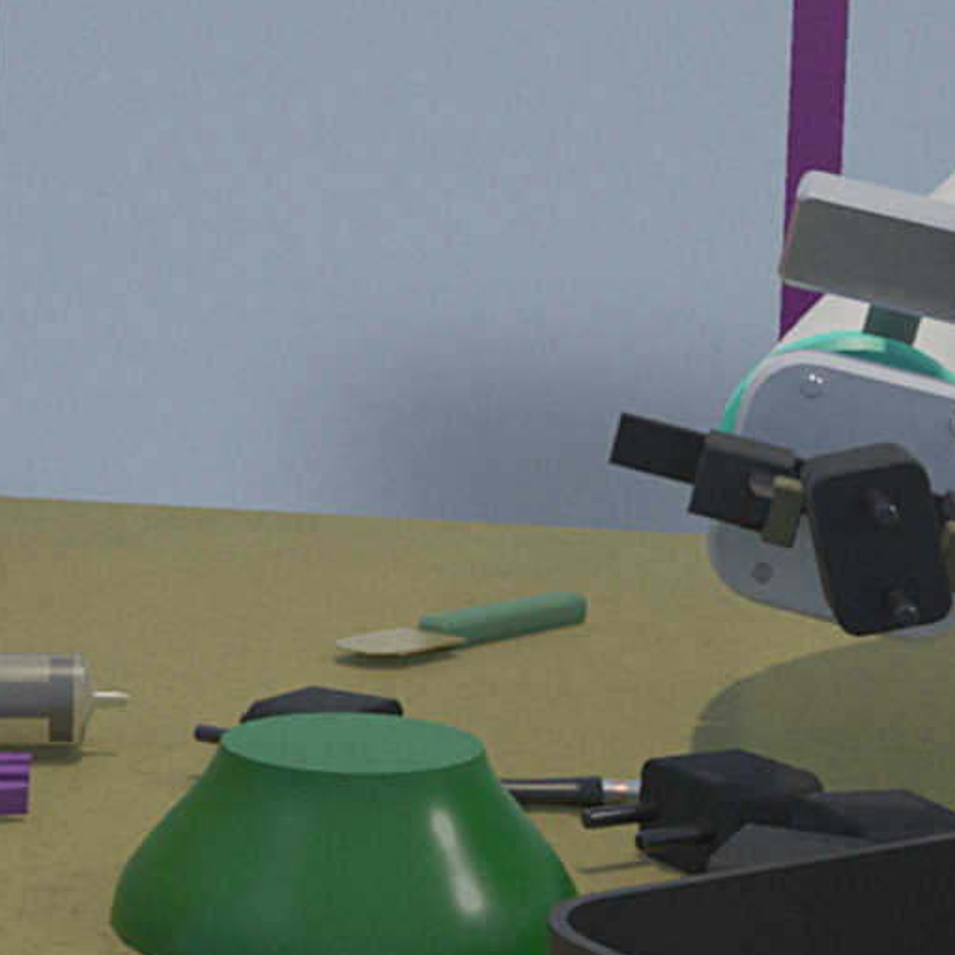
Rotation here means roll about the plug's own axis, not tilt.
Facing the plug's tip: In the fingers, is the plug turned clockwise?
no
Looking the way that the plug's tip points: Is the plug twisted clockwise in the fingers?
yes
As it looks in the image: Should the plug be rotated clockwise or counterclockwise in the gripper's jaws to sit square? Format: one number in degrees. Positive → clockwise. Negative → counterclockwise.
+25.9
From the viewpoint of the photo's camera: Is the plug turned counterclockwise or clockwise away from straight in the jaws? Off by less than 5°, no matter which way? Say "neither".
counterclockwise
